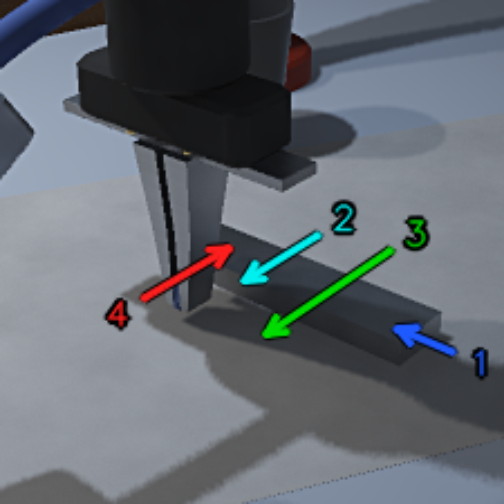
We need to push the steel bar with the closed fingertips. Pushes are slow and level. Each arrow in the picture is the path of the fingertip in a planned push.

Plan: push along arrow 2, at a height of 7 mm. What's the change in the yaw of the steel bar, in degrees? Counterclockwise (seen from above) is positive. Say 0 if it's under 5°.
27
